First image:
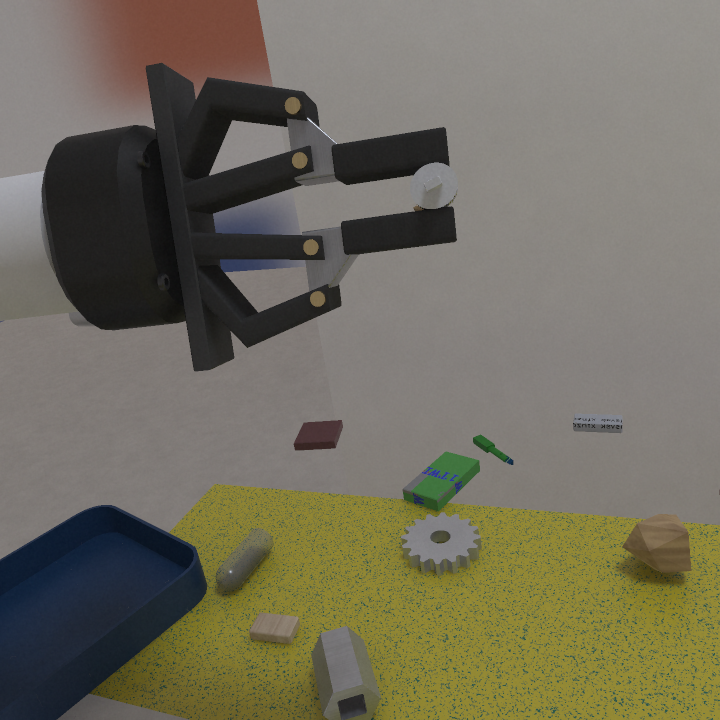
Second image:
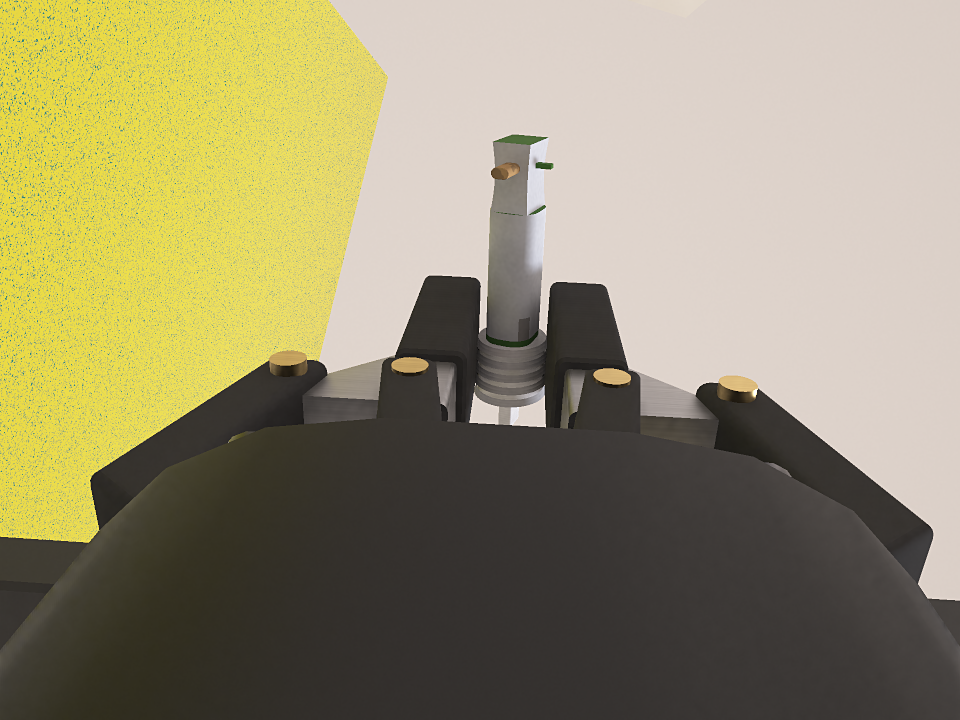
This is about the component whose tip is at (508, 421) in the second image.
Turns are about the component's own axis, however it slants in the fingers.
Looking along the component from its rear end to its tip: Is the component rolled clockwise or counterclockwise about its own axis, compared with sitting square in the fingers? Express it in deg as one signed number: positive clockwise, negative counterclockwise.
19
